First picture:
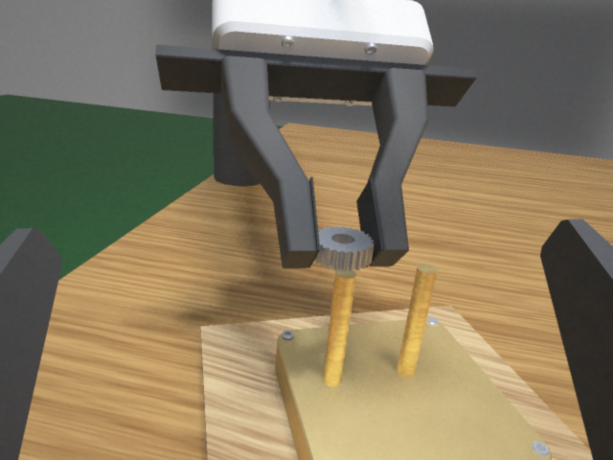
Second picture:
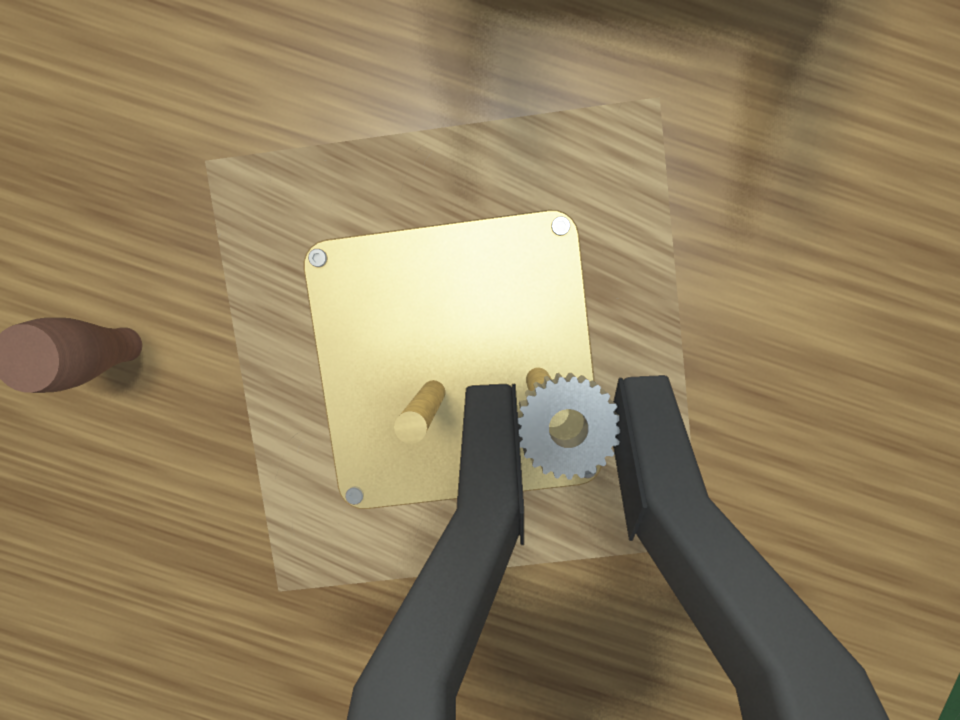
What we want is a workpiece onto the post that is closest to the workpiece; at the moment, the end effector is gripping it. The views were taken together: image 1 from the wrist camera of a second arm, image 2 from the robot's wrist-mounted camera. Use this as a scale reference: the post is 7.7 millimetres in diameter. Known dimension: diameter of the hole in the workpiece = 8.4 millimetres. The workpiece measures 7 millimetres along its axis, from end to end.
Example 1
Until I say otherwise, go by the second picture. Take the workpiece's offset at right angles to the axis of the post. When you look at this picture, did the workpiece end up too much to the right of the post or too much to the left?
right

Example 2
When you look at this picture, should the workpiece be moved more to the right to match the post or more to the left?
left

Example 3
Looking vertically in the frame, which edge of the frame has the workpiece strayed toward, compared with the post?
The bottom edge

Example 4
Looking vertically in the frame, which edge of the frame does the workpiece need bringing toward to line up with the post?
The top edge

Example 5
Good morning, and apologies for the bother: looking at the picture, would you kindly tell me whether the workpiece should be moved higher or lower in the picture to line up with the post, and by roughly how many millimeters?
Higher, by 1.1 mm
